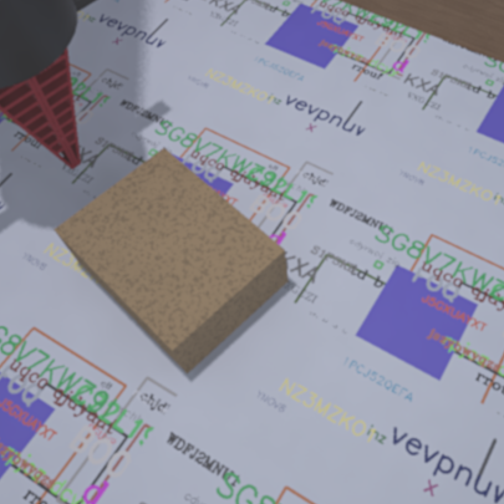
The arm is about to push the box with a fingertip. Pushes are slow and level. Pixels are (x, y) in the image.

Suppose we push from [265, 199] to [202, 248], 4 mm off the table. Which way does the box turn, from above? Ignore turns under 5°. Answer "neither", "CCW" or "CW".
neither
